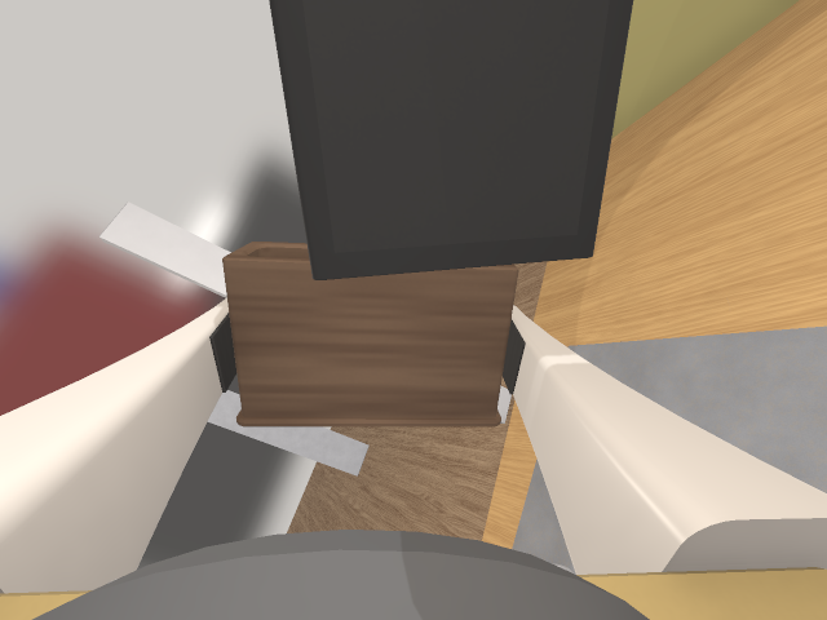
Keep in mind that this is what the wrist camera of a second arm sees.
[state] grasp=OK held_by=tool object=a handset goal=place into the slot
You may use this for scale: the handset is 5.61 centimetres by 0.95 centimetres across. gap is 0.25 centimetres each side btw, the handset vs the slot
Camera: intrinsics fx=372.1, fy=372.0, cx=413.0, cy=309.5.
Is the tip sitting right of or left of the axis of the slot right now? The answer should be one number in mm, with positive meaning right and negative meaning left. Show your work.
Tip at (454, 262), slot at (376, 253)
Gap along the axis ≈ 3.1 mm
Pushed straight in, it lands at (453, 276)
Its miss has a component of 77.0 px right
Scale that way ≈ 4.35 px/mm
Offset = 77.0 / 4.35 = 17.7 mm
Final answer: 17.7

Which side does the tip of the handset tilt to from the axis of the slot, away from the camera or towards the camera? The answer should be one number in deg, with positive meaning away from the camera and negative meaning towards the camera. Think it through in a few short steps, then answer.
If it were straight, the handset would be seen about 77° from end-on
It's seen about 74° from end-on
Its back end leans 77 - 74 = 3° towards the camera, so its tip points away from the camera
Final answer: 3

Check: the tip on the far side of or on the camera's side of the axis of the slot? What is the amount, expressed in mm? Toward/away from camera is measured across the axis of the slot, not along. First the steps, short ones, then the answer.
Tip at (454, 262), slot at (376, 253)
Gap along the axis ≈ 3.1 mm
Pushed straight in, it lands at (453, 276)
Its miss has a component of 18.7 px towards the camera
Scale that way ≈ 1.02 px/mm
Offset = 18.7 / 1.02 = 18.3 mm
Final answer: camera's side, 18.3 mm

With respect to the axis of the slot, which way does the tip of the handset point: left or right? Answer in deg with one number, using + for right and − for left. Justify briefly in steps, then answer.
Tip at (454, 262)
30 mm back along its center line: (455, 93)
If it were straight, that would be at (469, 95)
The difference has a component of 15.7 px left
At about 5.74 px/mm, that's 15.7 / 5.74 = 2.7 mm
Its back end leans asin(2.7 / 30) = 5° that way, so its tip points right
Final answer: 5
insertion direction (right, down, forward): [-0.05, 0.94, 0.35]
